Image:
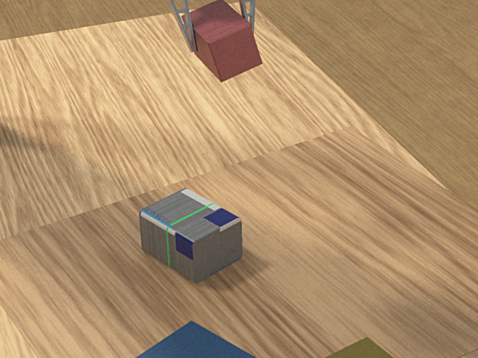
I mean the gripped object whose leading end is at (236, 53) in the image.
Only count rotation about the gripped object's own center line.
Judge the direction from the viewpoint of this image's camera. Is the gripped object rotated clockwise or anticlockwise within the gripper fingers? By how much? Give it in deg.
Anticlockwise, 15°

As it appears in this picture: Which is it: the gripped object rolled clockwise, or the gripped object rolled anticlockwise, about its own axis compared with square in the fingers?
Anticlockwise
